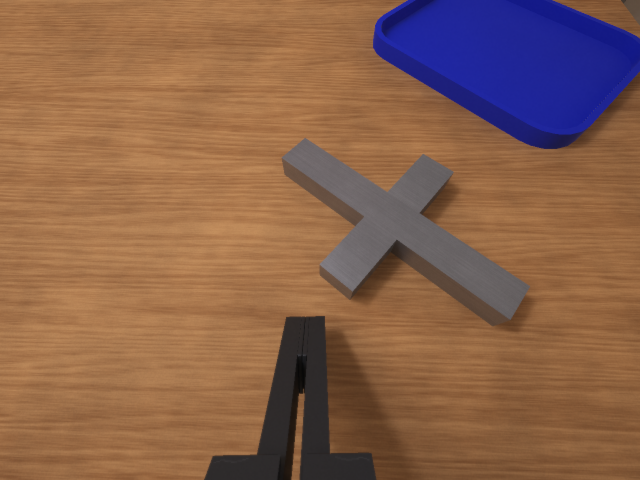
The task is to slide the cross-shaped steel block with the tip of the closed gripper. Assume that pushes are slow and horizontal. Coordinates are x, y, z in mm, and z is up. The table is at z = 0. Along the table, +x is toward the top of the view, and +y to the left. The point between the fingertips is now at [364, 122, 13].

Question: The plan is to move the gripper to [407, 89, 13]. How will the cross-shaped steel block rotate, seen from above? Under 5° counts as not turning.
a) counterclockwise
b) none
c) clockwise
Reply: b

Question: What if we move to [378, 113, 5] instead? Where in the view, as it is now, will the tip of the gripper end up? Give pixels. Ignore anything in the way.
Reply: [323, 309]
